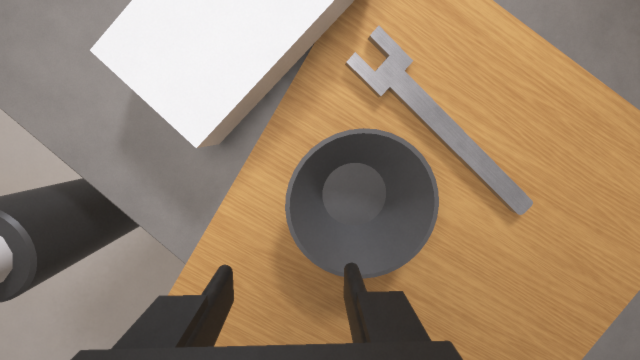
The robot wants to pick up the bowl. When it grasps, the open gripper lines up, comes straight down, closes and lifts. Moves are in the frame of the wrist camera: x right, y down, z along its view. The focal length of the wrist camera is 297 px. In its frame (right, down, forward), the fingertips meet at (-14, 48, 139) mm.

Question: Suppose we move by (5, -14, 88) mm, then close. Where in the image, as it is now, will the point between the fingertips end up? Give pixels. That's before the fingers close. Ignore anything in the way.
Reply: (307, 224)

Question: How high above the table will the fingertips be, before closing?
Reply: 46 mm

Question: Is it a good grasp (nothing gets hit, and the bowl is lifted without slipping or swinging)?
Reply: No
